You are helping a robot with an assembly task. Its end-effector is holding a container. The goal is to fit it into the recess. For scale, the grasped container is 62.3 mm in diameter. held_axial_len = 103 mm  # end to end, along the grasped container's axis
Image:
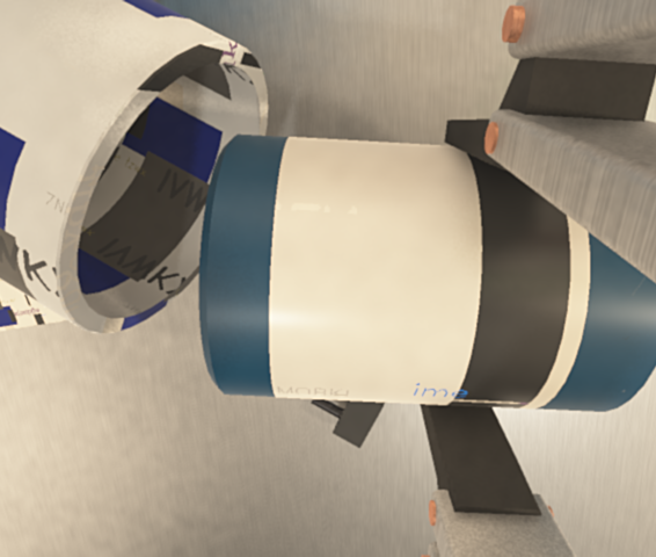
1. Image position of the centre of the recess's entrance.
[185, 199]

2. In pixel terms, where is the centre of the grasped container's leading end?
[231, 264]

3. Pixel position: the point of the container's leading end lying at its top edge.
[238, 148]

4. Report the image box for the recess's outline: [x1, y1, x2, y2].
[78, 62, 260, 318]

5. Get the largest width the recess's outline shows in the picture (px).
284 px

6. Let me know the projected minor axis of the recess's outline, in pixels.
135 px

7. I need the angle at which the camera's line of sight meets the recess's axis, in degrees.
64.5°

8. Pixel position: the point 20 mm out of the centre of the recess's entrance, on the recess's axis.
[254, 237]

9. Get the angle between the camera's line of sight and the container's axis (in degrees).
78.3°

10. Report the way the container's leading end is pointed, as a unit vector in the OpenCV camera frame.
[-1.00, -0.05, -0.02]

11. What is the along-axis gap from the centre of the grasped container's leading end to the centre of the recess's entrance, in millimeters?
17.7 mm

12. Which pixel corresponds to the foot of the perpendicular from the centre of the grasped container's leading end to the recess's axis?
[246, 232]

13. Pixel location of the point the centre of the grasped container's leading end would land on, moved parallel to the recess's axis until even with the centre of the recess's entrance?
[171, 230]

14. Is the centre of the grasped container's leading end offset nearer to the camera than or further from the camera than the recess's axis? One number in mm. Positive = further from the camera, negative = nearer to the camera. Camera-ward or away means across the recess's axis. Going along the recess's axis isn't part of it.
2.3

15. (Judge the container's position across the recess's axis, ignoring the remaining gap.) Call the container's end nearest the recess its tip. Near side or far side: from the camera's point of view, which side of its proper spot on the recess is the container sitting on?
Far side

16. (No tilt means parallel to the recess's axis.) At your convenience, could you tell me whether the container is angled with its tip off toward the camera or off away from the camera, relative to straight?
Toward

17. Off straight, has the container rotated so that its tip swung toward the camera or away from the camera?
Toward the camera

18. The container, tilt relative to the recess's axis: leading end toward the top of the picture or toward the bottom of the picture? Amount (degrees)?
Down, 26.4°

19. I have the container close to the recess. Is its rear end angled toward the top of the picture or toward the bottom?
Top
